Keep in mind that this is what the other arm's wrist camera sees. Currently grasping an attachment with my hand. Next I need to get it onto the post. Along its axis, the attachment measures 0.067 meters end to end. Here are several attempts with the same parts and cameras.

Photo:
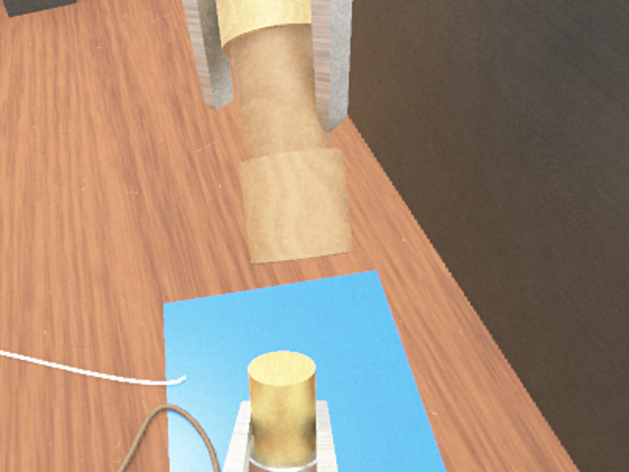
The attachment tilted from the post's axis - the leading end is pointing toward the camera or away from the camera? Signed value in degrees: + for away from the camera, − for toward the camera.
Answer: -18
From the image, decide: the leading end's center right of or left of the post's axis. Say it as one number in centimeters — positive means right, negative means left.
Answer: 0.59
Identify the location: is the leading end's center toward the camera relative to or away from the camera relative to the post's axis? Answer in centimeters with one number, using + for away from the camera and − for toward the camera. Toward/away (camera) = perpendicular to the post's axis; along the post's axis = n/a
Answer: -0.43
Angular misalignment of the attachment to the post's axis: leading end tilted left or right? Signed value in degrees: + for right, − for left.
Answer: 5
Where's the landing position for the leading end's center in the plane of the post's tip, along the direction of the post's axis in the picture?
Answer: (304, 375)

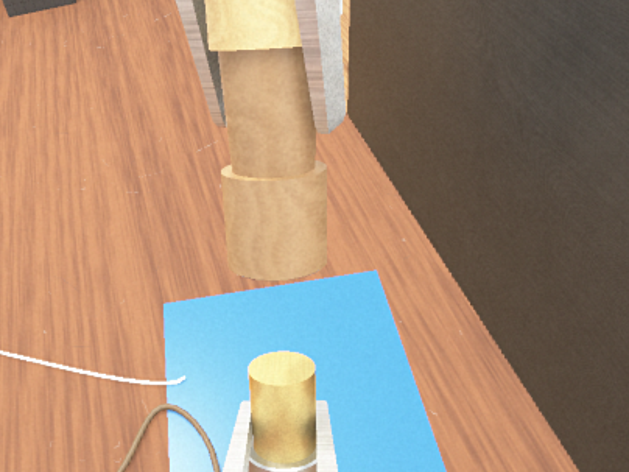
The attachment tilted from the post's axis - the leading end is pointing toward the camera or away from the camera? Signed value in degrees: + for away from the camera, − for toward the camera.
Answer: 0
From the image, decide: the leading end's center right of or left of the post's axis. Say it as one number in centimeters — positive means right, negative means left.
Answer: 0.00
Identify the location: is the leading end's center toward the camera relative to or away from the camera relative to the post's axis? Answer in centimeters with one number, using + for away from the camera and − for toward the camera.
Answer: 0.00
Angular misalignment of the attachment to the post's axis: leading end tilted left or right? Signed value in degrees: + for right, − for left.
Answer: 0
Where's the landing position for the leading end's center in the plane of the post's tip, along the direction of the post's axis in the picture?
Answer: (281, 367)

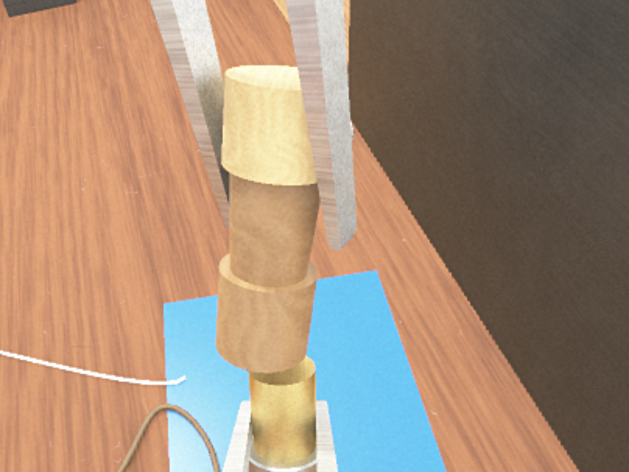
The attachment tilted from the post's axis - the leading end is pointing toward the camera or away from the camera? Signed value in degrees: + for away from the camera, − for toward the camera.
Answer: 6
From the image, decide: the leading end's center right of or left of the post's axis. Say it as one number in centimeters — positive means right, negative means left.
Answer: -0.51
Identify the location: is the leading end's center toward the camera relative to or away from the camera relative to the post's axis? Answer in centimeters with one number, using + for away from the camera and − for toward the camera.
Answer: 0.12
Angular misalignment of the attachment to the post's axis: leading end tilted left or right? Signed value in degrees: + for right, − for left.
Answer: -7
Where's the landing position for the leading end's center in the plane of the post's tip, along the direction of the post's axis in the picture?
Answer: (262, 366)

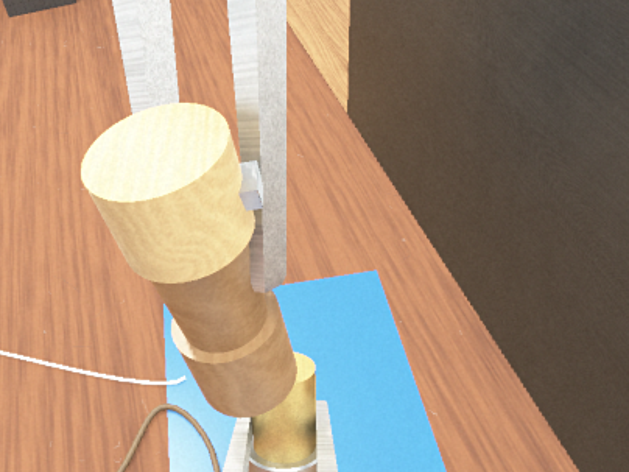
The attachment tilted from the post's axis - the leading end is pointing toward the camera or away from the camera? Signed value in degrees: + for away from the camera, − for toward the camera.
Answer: 25
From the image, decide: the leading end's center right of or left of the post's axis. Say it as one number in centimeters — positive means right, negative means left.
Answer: -0.85
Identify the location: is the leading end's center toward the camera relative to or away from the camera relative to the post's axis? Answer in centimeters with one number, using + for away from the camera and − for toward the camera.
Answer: -1.21
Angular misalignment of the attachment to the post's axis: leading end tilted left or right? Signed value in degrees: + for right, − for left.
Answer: 10
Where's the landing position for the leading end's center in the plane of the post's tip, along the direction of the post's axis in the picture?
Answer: (250, 393)

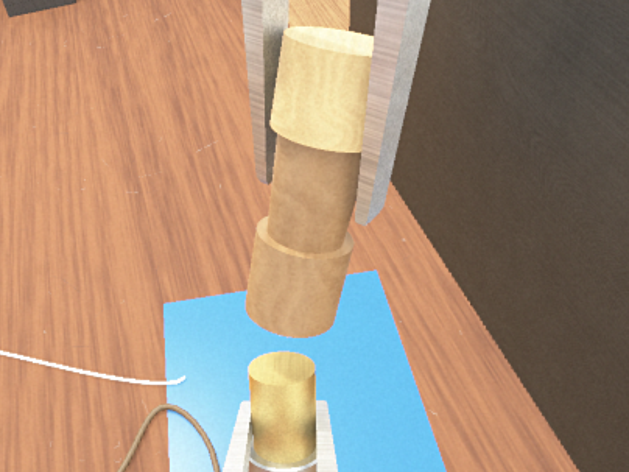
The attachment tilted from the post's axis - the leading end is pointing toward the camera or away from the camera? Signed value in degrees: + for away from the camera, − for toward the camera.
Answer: 9
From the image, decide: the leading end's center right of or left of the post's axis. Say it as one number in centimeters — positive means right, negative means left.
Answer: 0.27
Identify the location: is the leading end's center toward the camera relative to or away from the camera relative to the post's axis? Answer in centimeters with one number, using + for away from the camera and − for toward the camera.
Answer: 0.67
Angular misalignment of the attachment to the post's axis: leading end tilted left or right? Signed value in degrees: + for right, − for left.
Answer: -11
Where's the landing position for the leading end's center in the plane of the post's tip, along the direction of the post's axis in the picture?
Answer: (291, 355)

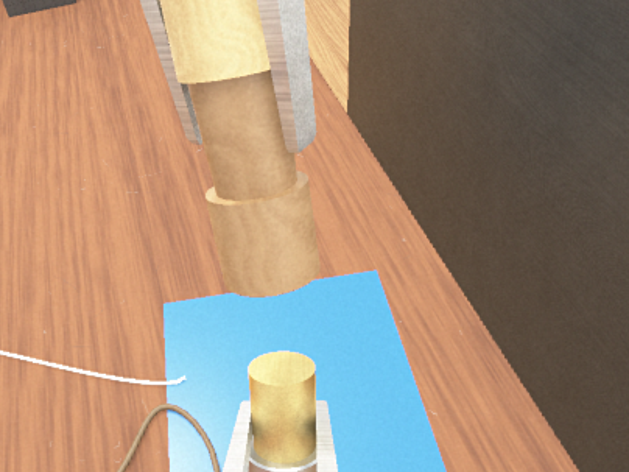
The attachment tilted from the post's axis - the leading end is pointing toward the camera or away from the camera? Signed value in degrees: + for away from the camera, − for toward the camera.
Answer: 3
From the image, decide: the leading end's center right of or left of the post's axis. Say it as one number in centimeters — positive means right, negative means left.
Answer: -0.14
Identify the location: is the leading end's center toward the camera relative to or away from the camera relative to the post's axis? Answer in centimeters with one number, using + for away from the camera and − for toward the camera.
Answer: 0.11
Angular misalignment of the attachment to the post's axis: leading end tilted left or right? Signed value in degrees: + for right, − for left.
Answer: 7
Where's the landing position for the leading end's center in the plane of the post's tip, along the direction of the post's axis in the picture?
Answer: (276, 365)

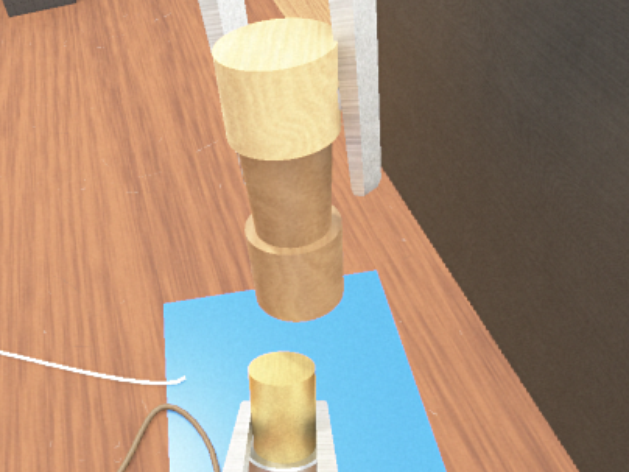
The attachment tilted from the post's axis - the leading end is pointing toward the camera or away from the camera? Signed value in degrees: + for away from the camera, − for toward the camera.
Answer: 19
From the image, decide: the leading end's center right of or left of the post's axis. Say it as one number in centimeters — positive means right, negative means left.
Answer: 0.55
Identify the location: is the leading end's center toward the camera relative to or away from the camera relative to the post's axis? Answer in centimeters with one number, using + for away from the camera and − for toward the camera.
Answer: 1.41
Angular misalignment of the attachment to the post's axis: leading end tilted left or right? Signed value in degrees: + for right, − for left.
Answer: 3
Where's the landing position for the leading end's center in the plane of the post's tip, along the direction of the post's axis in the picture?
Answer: (300, 342)
